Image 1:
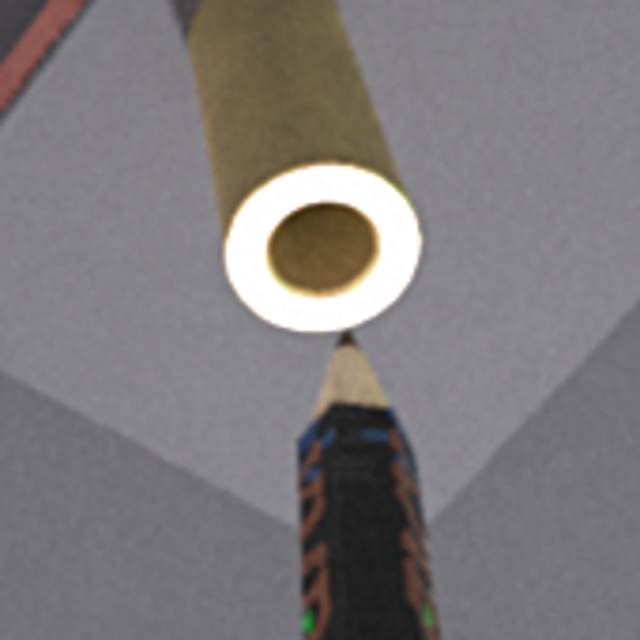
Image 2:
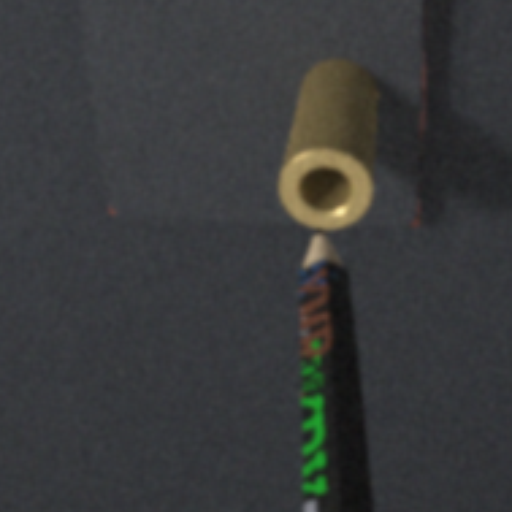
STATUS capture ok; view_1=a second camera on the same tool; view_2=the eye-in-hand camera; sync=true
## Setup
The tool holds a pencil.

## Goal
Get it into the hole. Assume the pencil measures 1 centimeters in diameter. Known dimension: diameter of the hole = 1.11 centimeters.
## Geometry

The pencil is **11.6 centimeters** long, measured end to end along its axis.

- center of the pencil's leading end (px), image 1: (346, 333)
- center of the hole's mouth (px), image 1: (323, 250)
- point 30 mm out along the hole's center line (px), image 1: (377, 451)
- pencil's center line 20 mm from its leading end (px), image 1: (358, 471)
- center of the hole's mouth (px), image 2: (325, 191)
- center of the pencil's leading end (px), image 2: (319, 229)
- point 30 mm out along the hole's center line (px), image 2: (312, 280)
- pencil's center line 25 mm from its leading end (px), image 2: (325, 309)
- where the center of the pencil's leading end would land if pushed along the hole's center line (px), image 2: (325, 191)
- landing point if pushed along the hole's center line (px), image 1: (323, 250)
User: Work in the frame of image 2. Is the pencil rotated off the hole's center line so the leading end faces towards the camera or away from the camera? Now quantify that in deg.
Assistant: 2° away
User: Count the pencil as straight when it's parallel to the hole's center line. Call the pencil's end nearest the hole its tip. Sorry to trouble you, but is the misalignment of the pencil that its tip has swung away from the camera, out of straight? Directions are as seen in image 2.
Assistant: Yes
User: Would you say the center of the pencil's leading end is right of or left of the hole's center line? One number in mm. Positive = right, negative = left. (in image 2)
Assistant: 0.0
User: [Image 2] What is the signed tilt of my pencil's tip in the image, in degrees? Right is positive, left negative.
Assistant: -7°
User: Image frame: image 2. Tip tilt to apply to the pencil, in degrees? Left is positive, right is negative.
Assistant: -7°
